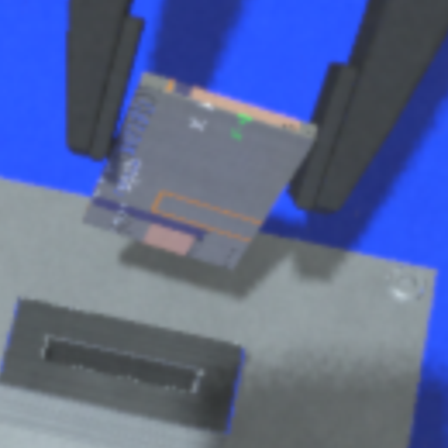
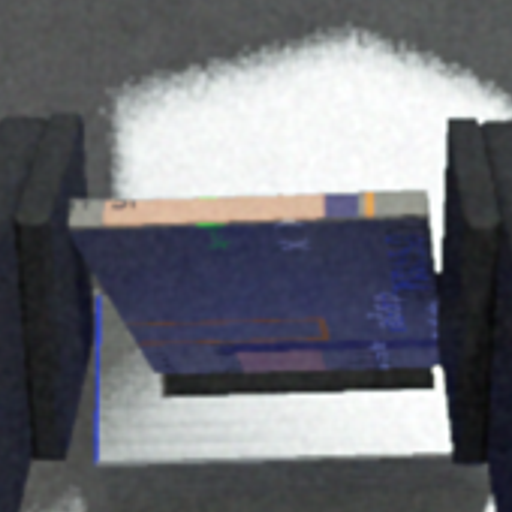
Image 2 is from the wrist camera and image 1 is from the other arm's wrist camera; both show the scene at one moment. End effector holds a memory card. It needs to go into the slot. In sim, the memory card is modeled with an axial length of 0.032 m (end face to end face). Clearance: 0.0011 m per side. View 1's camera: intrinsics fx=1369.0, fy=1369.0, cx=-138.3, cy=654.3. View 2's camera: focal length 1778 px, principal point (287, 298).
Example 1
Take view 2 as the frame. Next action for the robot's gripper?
Tilt the memory card's top 6° right, pivoting on its bottom. Roll it 2° counterclockwise, as seen from its top. Move the memory card 7 mm farther from the camera. Then push it straight in.
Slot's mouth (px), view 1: (121, 364)
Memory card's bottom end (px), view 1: (158, 241)
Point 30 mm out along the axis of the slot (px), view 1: (154, 263)
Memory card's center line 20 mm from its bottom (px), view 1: (200, 161)
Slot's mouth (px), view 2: (298, 371)
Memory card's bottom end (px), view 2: (298, 359)
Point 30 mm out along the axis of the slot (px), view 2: (297, 258)
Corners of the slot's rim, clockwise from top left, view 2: (164, 354), (431, 347), (434, 388), (164, 395)
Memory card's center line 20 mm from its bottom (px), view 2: (268, 272)
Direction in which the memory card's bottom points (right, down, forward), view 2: [0.11, 0.34, 0.93]
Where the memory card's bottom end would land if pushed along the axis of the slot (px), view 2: (299, 442)
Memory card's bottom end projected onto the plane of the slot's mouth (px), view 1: (130, 328)
